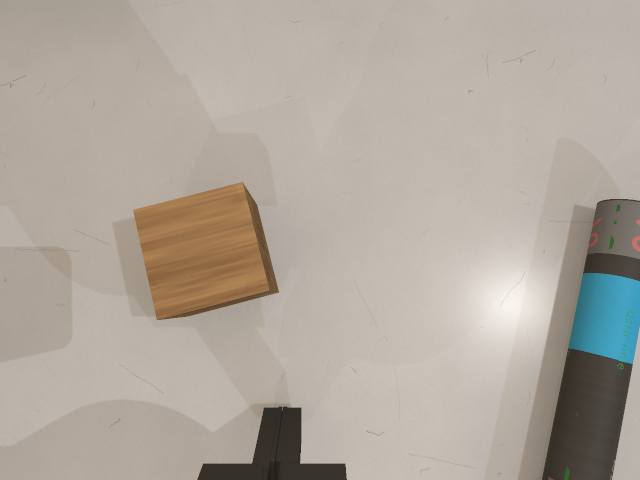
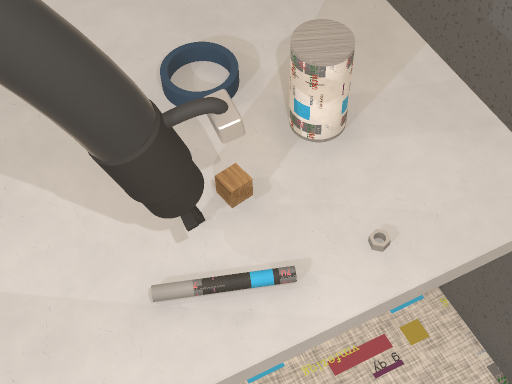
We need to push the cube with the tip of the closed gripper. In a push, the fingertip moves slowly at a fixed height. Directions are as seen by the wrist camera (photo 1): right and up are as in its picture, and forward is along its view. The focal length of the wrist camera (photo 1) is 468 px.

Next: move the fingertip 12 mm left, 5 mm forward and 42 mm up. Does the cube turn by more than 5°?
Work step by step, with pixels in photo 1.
The push goes from (283, 422) to (244, 272).
In photo 1, it goes mostly up.
The center of mass is at (213, 255). Projected to the push's height, it's at (220, 258).
The push's line passes right of the center of mass.
Pushing up, right of the center of mass, turns it counterclockwise.
Answer: Yes.
